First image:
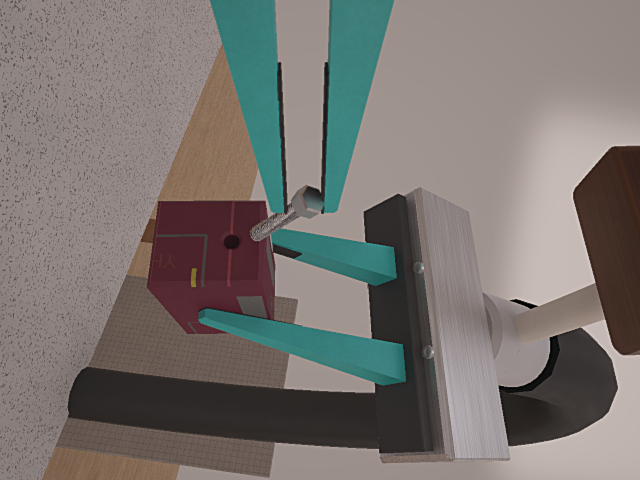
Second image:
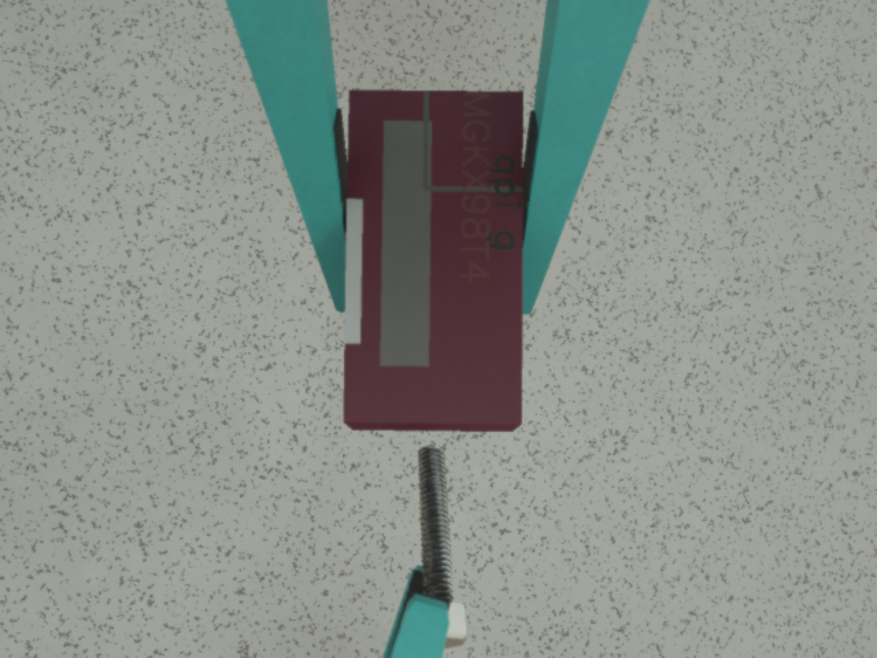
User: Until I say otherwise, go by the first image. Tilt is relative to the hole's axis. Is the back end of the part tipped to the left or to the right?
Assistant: right
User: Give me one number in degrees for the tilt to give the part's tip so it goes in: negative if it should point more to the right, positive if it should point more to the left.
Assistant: -32°
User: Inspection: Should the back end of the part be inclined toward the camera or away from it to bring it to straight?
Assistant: The back end should be inclined 14° away from the camera.
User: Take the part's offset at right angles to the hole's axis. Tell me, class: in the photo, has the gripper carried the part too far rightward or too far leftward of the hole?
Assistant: It has carried it too far rightward.
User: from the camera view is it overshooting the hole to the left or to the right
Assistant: to the right
